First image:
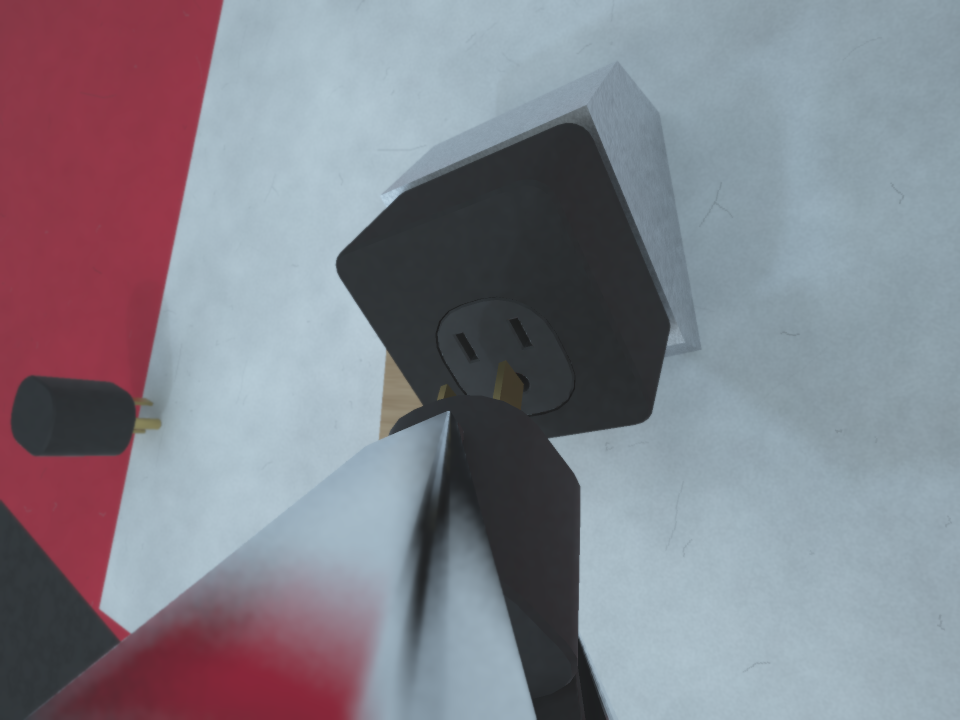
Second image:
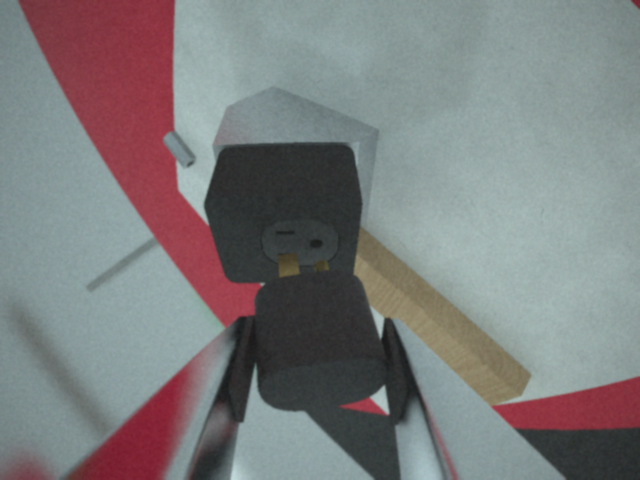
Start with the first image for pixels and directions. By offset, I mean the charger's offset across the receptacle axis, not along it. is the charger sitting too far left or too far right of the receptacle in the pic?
too far right
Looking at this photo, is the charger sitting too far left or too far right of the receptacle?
It's sitting too far right.
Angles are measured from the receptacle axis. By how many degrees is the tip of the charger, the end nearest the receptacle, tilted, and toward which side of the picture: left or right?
11° to the left
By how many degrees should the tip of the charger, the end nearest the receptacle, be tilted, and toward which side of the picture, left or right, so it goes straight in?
11° to the right
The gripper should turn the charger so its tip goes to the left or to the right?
So the tip goes to the right.
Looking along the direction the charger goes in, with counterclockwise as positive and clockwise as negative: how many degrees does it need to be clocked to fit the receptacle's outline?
-3°
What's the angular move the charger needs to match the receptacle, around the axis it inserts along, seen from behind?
3 degrees clockwise
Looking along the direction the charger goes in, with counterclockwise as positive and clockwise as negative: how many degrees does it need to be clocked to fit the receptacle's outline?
-3°
